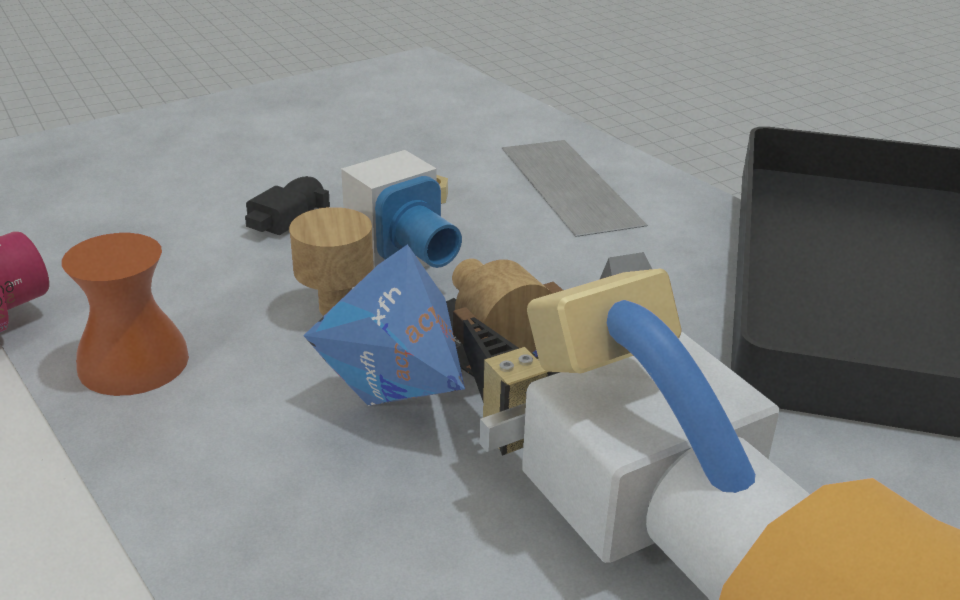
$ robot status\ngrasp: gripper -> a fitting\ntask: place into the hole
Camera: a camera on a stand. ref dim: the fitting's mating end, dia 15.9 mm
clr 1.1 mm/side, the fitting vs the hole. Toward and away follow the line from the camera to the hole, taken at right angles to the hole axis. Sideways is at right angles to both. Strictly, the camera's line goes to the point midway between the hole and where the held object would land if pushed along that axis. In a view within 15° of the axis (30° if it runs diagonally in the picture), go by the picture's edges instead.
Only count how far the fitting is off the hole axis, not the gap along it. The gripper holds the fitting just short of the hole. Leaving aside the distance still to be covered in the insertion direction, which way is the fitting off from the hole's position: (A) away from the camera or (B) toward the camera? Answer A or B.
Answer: B

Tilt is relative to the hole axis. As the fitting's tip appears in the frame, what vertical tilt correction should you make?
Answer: Tip tilted down

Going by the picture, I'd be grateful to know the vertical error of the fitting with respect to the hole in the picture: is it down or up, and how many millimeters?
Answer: Down, 4 mm

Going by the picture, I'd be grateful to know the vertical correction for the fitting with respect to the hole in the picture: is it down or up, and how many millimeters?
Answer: Up, 4 mm

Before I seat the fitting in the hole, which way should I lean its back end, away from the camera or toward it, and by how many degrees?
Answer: Away from the camera, by 6 degrees.
